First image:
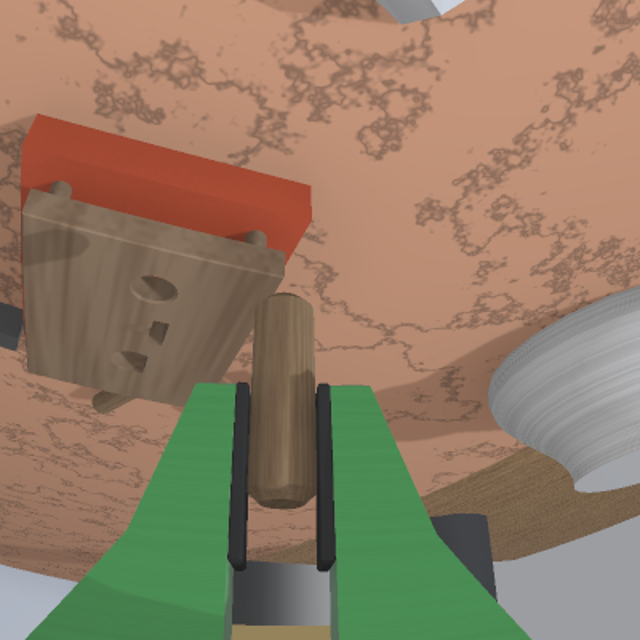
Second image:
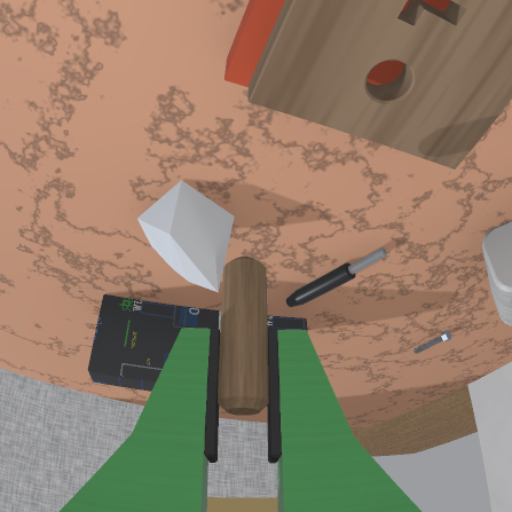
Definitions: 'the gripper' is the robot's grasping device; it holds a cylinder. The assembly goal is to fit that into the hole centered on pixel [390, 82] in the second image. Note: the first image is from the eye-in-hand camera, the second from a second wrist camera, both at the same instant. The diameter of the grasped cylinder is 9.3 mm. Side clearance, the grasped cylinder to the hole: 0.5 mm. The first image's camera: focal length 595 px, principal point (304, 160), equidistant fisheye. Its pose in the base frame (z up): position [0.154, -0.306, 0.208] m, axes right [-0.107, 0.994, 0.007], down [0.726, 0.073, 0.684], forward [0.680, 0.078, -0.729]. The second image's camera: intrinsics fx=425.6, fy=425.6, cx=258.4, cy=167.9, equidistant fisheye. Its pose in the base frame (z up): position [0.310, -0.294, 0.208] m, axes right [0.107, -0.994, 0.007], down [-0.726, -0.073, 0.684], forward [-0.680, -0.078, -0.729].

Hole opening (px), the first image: (153, 290)
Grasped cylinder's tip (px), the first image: (284, 302)
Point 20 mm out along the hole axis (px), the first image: (140, 367)
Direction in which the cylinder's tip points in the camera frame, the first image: [-0.01, -0.68, 0.73]
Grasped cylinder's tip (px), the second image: (244, 264)
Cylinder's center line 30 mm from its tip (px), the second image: (243, 398)
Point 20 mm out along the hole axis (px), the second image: (417, 142)
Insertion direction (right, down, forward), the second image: [-0.01, -0.68, 0.73]
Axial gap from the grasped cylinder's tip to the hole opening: 23.2 mm
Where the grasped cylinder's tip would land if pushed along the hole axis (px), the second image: (246, 187)
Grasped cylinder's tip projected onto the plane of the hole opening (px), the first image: (286, 196)
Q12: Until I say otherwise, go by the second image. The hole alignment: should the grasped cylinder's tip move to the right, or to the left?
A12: Right
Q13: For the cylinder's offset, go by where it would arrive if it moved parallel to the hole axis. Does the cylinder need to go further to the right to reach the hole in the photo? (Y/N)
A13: Y
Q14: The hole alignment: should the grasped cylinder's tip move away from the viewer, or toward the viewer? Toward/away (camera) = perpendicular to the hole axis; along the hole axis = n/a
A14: Toward
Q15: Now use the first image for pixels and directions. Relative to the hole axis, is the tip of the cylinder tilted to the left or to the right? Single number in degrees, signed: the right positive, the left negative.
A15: 0.0
